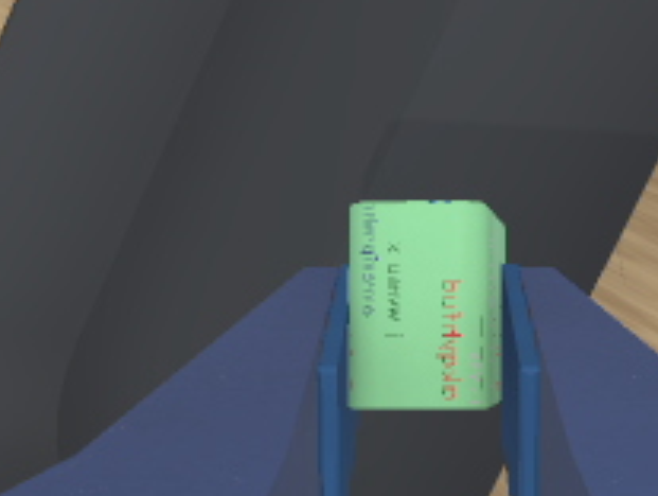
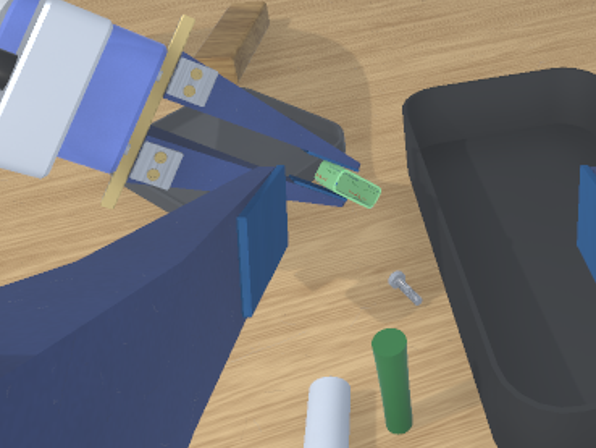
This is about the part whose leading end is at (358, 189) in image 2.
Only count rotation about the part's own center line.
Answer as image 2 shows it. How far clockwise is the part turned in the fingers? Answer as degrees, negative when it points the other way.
7
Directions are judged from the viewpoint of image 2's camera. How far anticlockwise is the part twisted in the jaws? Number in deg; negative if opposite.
-7
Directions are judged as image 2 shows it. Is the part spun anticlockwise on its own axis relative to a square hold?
No
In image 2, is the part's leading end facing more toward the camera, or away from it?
Toward
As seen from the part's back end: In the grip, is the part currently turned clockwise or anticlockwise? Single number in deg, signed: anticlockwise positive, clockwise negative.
7
